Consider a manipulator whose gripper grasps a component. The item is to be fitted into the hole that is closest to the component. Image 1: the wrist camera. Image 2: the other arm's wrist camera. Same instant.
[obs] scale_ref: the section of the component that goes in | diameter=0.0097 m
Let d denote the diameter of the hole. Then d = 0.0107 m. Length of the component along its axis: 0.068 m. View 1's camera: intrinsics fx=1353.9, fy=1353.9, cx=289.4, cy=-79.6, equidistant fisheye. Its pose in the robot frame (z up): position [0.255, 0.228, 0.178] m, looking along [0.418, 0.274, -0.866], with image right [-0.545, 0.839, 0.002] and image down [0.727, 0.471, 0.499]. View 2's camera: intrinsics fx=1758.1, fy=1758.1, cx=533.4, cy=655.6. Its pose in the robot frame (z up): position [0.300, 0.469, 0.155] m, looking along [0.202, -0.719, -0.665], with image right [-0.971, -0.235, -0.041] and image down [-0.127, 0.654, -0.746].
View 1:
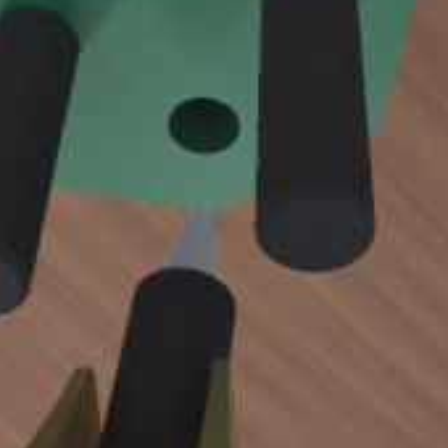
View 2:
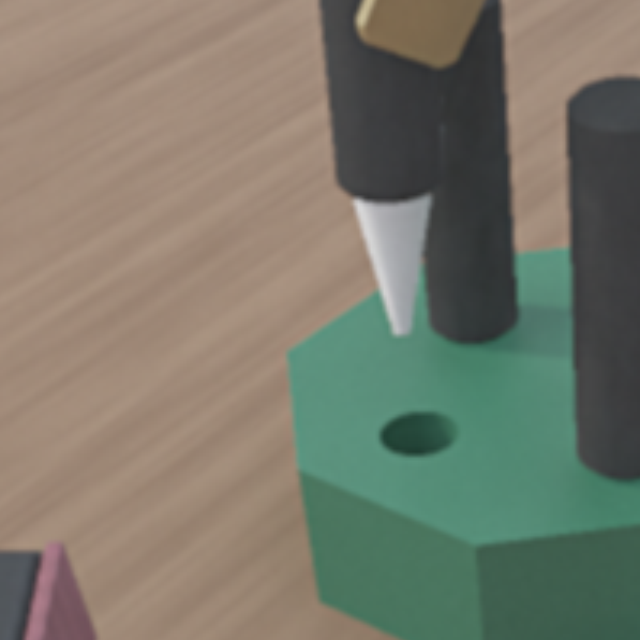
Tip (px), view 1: [203, 204]
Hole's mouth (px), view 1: [203, 126]
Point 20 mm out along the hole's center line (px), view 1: [196, 217]
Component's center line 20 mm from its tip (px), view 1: [185, 304]
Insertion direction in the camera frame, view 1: [0.00, -0.50, 0.87]
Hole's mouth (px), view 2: [419, 433]
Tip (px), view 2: [402, 331]
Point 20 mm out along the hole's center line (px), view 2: [405, 300]
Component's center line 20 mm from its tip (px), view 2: [390, 179]
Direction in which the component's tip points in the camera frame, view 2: [0.02, 0.80, 0.60]
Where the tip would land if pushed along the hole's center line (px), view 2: [413, 438]
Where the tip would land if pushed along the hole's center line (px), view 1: [209, 131]
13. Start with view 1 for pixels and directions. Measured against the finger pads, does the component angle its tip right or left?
Right
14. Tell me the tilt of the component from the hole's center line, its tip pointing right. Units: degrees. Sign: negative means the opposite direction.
+4
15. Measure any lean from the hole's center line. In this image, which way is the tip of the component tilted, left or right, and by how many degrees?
Right, 4 degrees
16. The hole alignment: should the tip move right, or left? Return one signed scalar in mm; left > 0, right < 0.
+0.8
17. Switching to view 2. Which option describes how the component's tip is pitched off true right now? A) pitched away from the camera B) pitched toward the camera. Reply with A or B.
B
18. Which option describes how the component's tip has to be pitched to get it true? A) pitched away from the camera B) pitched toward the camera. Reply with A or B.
A
